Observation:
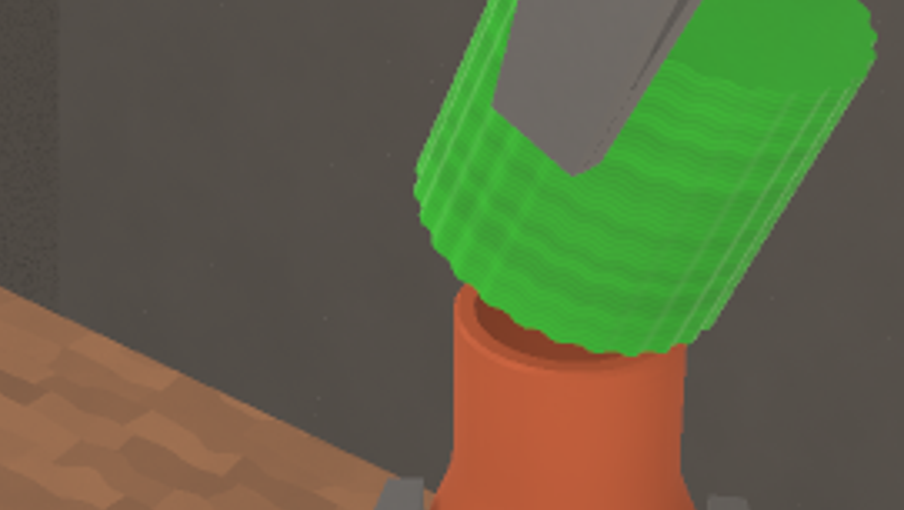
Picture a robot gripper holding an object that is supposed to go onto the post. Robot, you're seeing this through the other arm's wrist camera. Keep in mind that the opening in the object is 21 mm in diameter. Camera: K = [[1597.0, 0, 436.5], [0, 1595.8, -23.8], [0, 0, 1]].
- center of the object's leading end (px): (572, 225)
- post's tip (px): (570, 307)
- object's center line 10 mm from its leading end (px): (619, 134)
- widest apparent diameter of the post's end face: 235 px
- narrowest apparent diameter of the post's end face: 126 px
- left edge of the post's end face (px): (453, 301)
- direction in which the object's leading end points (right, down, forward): [-0.32, 0.78, 0.53]
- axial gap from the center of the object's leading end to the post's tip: 7.6 mm
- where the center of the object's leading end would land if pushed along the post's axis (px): (569, 306)
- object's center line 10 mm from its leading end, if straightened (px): (575, 112)
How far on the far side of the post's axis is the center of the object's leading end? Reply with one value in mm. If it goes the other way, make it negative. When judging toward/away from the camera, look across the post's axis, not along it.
+0.1
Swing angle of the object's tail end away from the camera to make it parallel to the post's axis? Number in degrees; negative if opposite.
+12
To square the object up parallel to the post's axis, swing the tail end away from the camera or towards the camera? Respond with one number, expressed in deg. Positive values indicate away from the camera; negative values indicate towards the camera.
+12
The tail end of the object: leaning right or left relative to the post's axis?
right
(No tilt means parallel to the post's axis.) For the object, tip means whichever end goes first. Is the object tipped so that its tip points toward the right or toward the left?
Its tip points toward the left.
